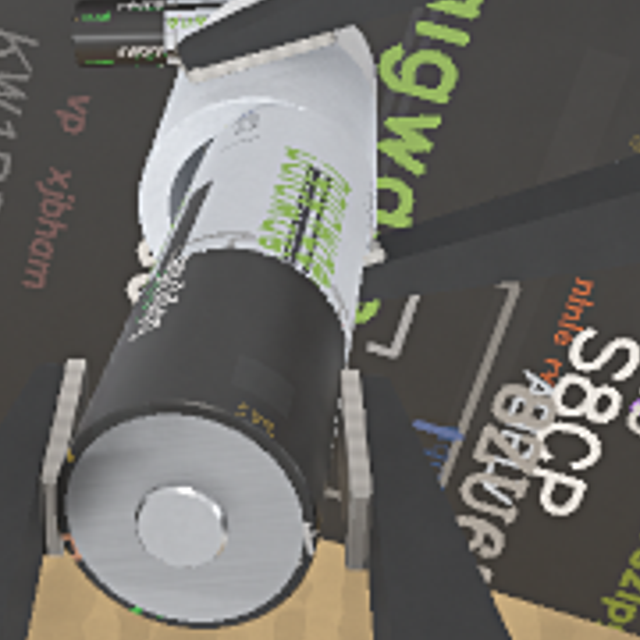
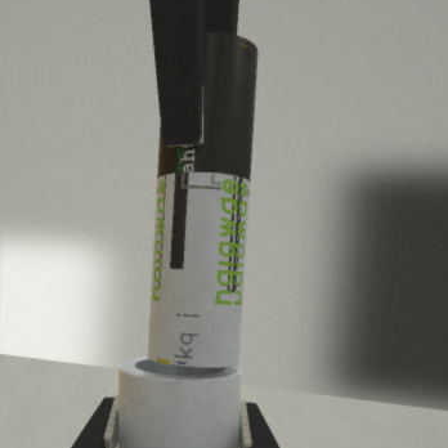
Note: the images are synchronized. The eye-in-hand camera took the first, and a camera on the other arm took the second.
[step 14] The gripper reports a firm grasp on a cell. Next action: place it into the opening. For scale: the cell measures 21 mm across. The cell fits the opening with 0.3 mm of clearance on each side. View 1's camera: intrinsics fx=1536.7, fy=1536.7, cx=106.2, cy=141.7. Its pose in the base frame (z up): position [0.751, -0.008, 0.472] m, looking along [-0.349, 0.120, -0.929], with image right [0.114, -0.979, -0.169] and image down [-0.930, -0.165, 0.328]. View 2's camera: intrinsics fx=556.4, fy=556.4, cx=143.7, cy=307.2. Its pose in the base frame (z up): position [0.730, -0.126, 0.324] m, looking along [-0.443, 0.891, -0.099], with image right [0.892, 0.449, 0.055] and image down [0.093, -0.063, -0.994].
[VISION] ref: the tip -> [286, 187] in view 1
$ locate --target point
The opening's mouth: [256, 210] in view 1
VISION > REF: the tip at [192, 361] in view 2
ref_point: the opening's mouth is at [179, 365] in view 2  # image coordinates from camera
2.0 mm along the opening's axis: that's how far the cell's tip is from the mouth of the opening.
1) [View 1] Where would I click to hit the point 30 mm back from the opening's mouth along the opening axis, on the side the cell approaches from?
[236, 327]
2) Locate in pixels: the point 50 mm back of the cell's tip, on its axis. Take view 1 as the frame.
[222, 394]
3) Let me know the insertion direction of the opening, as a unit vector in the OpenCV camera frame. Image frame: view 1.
[0.16, -0.36, 0.92]
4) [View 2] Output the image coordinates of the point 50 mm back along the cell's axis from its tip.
[205, 141]
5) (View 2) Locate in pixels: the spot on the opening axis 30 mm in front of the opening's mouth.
[182, 239]
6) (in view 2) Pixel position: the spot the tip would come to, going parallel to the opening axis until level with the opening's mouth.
[192, 370]
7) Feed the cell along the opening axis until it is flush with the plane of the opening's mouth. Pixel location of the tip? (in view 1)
[287, 181]
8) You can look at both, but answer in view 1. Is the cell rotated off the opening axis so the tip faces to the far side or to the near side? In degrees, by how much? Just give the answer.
far side, 1 degree
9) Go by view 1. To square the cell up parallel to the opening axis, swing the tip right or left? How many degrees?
left, 4 degrees
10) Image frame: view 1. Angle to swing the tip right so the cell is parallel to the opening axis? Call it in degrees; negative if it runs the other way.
-4
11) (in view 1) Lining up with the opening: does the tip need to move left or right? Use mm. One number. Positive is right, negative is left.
-3.1
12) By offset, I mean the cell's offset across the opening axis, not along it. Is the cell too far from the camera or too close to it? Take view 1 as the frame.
Too close to the camera, by 4.5 mm.
